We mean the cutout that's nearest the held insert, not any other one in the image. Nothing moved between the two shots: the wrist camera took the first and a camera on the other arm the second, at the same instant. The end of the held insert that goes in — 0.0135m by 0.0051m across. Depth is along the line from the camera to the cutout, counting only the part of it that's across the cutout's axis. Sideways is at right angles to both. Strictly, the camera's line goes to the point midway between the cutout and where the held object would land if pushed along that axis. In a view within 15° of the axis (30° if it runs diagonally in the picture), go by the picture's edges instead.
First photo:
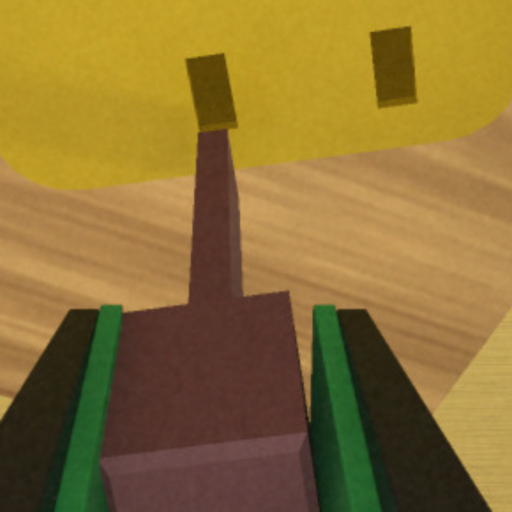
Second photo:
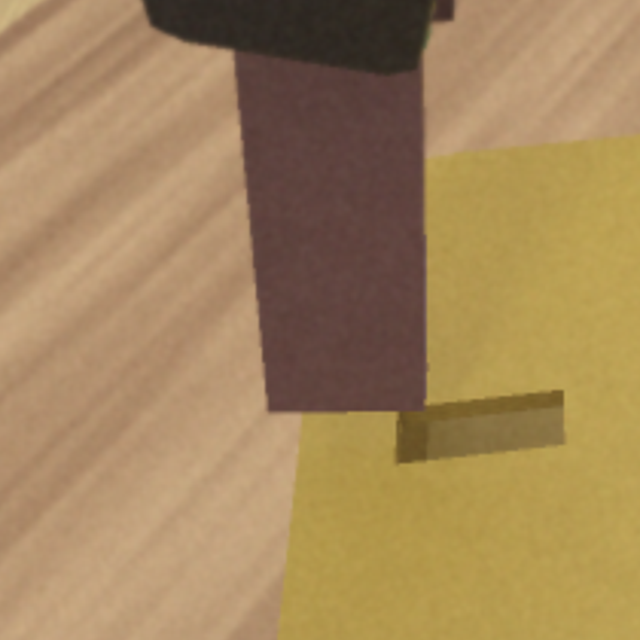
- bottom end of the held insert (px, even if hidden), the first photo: (218, 163)
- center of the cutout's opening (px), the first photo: (211, 94)
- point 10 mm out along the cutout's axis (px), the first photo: (211, 127)
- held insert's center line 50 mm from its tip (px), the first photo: (218, 372)
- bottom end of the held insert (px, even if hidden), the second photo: (349, 397)
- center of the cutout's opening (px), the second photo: (480, 426)
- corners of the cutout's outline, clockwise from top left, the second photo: (397, 408), (563, 389), (564, 444), (394, 464)
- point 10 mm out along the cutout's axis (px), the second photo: (464, 350)
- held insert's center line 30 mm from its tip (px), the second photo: (336, 144)
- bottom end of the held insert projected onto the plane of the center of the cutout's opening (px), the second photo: (360, 435)
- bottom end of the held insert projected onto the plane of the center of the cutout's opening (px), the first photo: (218, 146)

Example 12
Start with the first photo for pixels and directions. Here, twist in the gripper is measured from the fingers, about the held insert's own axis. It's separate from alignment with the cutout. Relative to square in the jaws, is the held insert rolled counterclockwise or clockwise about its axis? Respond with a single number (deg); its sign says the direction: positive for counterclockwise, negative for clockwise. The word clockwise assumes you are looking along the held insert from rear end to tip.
9

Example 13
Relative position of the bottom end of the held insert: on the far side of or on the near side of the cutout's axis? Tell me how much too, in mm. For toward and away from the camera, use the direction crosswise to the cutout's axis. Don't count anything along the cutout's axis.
far side, 10.8 mm

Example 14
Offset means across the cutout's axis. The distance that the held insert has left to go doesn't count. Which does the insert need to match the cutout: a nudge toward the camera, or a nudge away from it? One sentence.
It needs a nudge toward the camera.

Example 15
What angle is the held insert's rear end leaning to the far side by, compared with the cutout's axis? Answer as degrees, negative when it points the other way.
-9

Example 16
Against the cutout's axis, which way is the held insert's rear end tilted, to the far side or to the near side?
near side

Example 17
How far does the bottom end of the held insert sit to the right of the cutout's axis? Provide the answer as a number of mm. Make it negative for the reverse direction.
1.3

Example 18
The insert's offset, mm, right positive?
1.3 mm

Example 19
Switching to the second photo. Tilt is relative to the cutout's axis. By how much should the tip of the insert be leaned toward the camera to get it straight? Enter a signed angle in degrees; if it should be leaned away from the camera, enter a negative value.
3°
